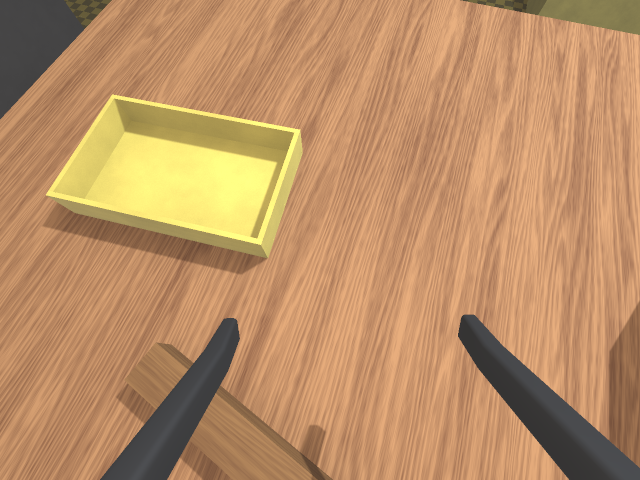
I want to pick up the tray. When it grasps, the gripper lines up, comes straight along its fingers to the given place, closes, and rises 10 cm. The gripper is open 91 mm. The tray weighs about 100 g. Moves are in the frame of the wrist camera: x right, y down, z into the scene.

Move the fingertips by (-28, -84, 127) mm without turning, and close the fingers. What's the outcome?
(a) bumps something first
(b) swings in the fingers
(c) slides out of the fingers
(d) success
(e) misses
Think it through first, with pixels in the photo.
Open fingertips: (244, 183) and (355, 181)
Their height above the table: 15 mm
Way in: clear.
The fingers overlap it by 26 mm from their tips.
Width at the pads: 7 mm
Once gripped, the pads press on it head-on.
Weight: about 100 g
Center of mass: (188, 175)
The pads can hold that.
Answer: d

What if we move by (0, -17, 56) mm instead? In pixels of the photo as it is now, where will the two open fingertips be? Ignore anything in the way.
(263, 273) and (416, 270)

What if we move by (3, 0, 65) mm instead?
(270, 299) and (416, 297)

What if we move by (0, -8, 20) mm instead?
(249, 301) and (440, 298)

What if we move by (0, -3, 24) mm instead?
(251, 310) and (437, 307)

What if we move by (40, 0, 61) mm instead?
(331, 301) and (481, 298)

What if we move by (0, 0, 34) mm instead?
(255, 311) and (430, 308)

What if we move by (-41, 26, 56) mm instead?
(194, 345) and (347, 343)
